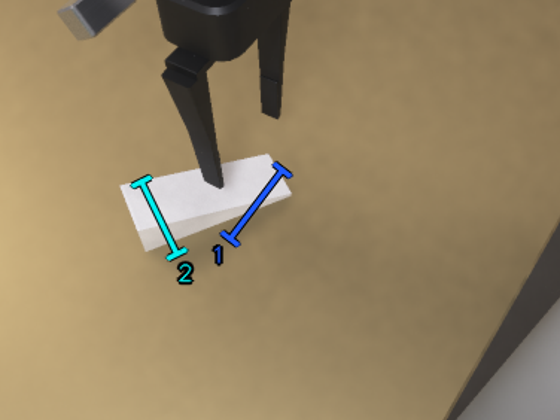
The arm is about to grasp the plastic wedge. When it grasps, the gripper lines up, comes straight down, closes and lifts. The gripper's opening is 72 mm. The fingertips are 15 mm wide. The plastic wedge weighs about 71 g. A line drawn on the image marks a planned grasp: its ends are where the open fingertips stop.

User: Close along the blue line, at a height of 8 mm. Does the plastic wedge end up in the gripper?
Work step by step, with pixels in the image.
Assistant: Open fingertips: (230, 238) and (282, 170)
Way in: clear.
The fingers overlap it by 4 mm from their tips.
They meet a corner or a slope.
That's too steep for friction to hold.
Answer: No
